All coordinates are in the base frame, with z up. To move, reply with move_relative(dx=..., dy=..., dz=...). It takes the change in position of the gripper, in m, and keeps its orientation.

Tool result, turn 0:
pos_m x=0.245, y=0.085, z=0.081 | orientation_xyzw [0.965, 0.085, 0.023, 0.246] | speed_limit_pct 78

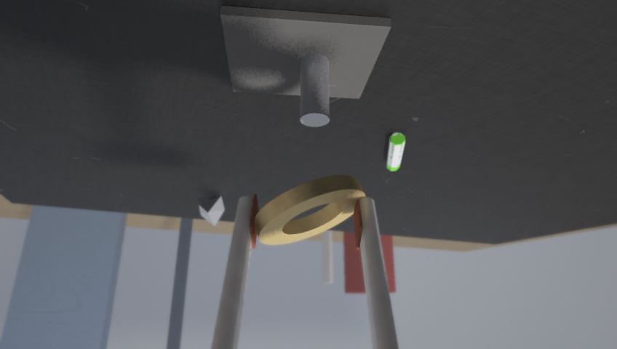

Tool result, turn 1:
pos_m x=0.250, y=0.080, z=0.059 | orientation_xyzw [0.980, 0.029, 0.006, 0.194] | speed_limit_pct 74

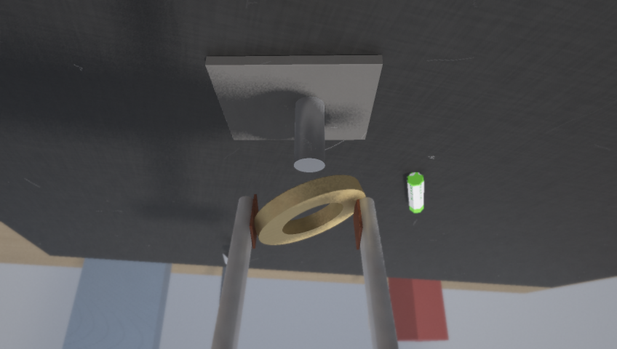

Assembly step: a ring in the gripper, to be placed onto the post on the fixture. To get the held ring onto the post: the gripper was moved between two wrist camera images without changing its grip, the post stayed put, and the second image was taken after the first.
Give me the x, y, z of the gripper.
x=0.250, y=0.080, z=0.059
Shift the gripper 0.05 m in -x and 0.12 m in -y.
move_relative(dx=-0.050, dy=-0.120, dz=0.000)
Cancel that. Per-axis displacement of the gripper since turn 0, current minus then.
x=0.005, y=-0.005, z=-0.022
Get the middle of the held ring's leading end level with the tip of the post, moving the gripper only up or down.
move_relative(dx=0.000, dy=0.000, dz=-0.023)
